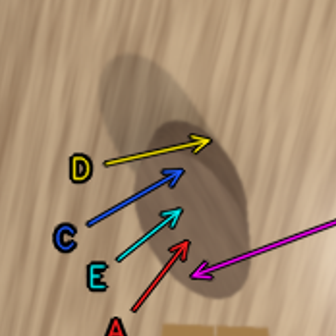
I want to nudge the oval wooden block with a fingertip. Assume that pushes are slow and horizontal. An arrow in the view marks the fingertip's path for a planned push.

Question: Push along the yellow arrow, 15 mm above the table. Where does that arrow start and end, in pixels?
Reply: From (106, 163) to (208, 140)

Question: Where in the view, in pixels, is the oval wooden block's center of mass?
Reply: (195, 204)

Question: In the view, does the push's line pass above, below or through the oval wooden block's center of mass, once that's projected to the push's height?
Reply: Above it

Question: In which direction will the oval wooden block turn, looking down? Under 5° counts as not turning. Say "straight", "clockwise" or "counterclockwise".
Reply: clockwise
